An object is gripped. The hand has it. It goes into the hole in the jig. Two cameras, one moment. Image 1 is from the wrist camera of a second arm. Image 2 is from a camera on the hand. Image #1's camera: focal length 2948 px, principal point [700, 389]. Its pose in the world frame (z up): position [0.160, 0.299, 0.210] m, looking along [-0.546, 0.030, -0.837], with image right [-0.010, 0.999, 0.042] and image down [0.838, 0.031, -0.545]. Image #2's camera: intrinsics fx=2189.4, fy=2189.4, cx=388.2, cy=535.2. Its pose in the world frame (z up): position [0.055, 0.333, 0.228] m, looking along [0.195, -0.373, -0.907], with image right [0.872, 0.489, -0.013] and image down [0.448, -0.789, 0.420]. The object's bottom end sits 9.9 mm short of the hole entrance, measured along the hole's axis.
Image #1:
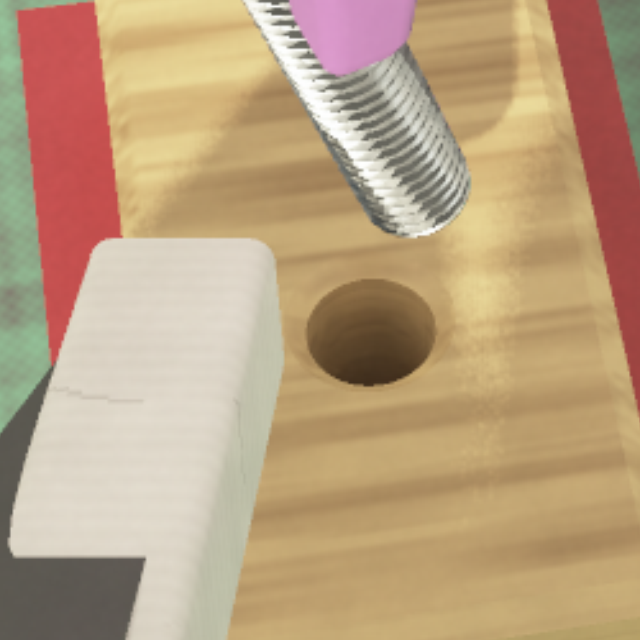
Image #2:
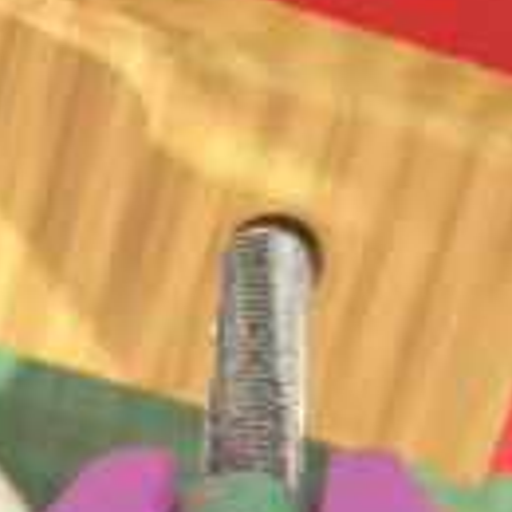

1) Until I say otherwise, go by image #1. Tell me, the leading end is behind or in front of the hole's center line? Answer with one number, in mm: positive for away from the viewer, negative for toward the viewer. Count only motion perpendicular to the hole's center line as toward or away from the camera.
1.1

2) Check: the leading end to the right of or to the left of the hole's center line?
Right

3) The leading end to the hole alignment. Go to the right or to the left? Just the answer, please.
Left

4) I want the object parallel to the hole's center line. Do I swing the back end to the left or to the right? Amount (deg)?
13° right

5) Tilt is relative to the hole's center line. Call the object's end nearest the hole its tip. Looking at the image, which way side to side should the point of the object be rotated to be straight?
Left

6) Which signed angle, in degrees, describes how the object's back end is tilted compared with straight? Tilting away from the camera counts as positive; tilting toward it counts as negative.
-7°

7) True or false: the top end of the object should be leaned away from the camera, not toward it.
True

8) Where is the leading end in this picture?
[418, 190]

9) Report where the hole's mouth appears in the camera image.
[370, 320]

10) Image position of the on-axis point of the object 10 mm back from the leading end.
[365, 93]

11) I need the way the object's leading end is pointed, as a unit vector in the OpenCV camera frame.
[0.17, 0.42, 0.89]

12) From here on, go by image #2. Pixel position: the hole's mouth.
[274, 264]

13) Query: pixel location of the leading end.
[265, 262]

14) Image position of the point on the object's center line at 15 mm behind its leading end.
[256, 393]

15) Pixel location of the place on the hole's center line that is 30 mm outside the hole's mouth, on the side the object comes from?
[244, 418]

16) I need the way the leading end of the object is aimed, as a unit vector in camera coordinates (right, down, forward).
[0.00, -0.64, 0.77]

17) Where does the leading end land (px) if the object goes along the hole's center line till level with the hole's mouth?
[274, 220]

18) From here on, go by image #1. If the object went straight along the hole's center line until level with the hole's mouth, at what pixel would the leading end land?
[425, 299]

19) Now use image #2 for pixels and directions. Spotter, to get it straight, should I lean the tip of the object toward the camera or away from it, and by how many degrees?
Away from the camera, 14°

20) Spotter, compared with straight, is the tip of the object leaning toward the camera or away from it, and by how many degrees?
Toward the camera, 14°
